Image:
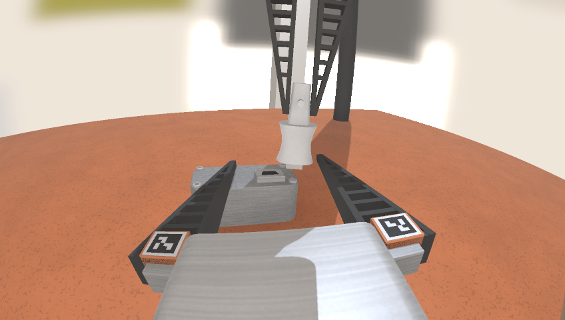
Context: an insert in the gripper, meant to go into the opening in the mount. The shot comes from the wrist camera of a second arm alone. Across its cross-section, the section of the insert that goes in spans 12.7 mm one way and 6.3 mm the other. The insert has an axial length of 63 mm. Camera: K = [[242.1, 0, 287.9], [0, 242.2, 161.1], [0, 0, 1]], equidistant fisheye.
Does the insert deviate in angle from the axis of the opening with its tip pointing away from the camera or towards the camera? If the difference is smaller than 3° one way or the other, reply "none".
none
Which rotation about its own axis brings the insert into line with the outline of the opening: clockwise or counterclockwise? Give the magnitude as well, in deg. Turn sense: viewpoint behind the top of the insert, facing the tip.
Unclear from this view: somewhere between 4° counterclockwise and 32° counterclockwise. I'd look again from closer, or from another side.
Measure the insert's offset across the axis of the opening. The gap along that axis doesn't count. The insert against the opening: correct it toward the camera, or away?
toward the camera
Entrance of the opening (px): (269, 172)
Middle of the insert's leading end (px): (293, 167)
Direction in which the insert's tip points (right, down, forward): [-0.08, 0.92, 0.38]
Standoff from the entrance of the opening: 0.0036 m
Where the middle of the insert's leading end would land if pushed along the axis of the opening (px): (293, 171)
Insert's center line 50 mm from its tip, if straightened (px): (299, 102)
